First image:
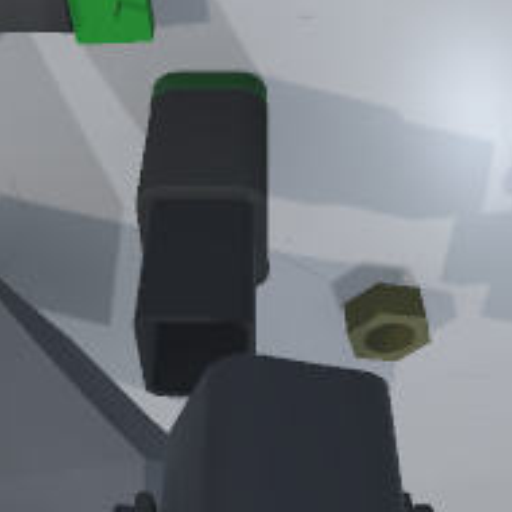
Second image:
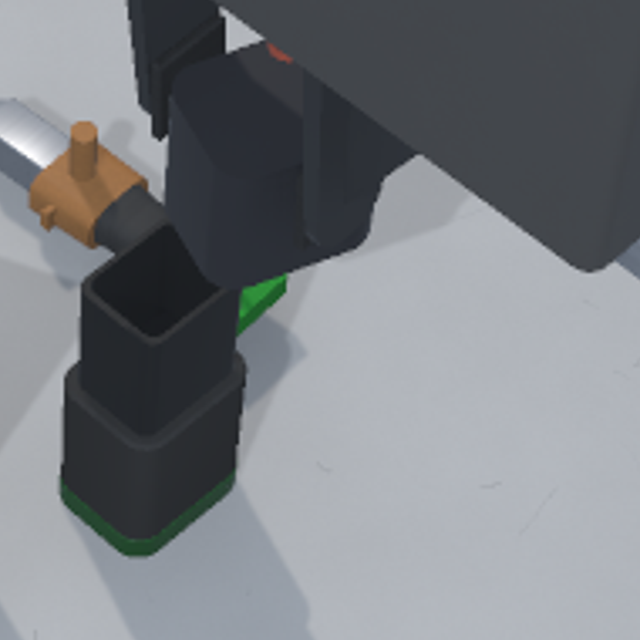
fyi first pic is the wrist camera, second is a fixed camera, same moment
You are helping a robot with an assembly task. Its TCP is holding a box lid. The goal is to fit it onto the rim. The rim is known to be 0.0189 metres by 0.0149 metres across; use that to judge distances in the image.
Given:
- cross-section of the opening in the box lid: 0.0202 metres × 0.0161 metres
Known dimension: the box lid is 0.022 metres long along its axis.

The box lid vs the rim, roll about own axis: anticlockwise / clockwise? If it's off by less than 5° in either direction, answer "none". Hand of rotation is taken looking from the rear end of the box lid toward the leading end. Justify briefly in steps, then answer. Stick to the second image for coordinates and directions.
Across its leading end, its midline runs from [183, 244] to [347, 186]
Matched to the rim, that would run from [202, 265] to [329, 166]
So it's rolled about 20° clockwise
So: clockwise
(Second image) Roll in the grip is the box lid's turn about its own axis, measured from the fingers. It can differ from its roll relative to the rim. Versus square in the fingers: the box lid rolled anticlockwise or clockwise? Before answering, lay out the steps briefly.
Across its leading end, its midline runs from [183, 244] to [347, 186]
Square in the fingers, that would run from [202, 265] to [329, 166]
So it's rolled about 20° clockwise
So: clockwise
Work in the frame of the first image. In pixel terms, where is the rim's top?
[197, 359]
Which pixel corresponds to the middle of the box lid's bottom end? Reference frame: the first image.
[273, 417]
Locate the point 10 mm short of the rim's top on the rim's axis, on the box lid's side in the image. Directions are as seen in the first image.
[193, 424]
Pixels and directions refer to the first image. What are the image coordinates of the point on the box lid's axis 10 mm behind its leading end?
[275, 495]
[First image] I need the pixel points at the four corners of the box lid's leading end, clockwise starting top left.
[218, 344], [403, 373], [317, 473], [157, 448]
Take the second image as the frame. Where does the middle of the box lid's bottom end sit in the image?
[266, 215]
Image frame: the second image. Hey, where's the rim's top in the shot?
[162, 279]
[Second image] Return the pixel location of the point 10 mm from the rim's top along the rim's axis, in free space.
[166, 232]
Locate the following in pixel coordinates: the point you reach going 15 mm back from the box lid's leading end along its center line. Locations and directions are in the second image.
[275, 138]
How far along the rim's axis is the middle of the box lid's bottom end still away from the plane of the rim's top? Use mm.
14.3 mm
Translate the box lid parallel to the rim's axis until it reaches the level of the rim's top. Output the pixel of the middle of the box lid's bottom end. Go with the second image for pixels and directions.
[258, 284]
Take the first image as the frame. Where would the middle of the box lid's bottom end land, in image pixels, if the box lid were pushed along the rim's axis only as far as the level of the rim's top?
[271, 319]
